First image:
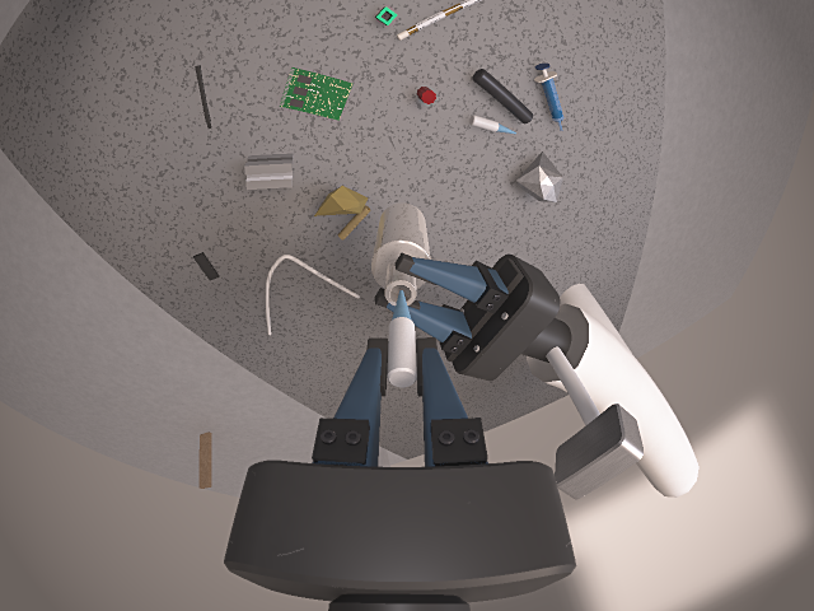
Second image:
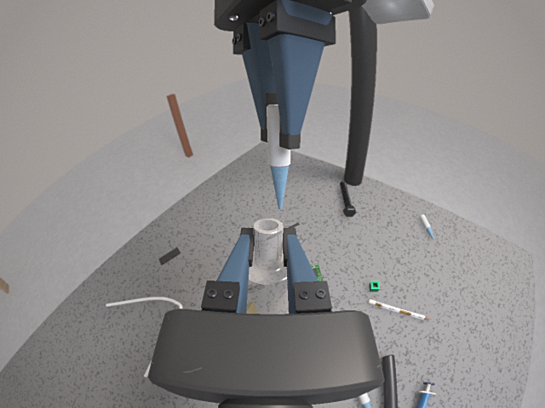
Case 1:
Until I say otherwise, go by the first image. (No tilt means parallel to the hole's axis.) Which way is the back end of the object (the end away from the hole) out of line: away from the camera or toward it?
Away from the camera

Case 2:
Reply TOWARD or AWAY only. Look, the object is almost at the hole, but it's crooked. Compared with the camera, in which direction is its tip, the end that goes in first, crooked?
TOWARD

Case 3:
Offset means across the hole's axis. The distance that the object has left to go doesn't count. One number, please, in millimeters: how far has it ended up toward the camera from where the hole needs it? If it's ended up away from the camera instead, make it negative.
+8.8 mm

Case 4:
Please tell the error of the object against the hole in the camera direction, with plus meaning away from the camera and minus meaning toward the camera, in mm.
-8.8 mm
